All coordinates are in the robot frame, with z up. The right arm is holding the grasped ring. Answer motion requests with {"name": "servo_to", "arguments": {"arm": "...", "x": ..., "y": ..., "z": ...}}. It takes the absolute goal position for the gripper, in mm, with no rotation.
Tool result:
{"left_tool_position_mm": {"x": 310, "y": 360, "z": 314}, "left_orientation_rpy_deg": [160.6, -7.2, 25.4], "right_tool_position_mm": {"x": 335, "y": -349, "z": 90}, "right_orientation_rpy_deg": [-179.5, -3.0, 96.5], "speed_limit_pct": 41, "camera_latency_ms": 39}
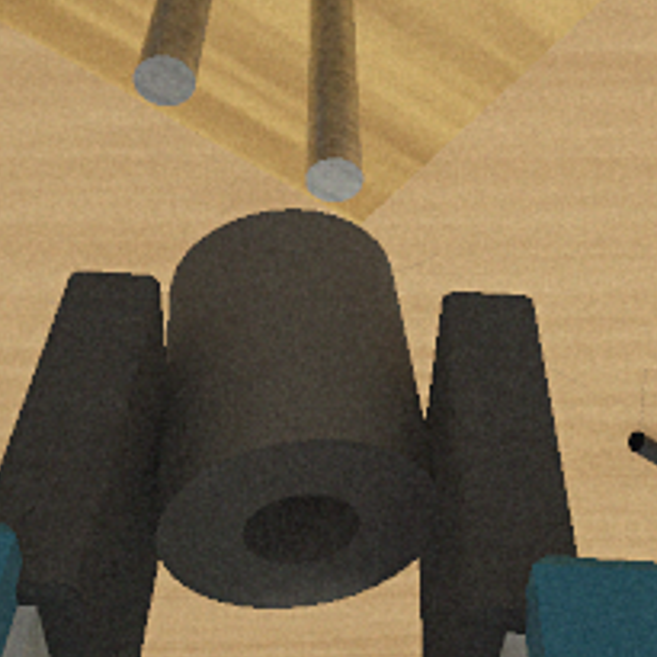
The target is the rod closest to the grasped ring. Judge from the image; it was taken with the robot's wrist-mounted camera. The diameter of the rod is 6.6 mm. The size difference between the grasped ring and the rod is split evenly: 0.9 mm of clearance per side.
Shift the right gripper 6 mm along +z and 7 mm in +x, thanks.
{"name": "servo_to", "arguments": {"arm": "right", "x": 342, "y": -349, "z": 96}}
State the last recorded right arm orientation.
[-179.5, -3.0, 96.5]
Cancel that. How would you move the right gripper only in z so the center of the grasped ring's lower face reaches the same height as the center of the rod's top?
{"name": "servo_to", "arguments": {"arm": "right", "x": 335, "y": -349, "z": 69}}
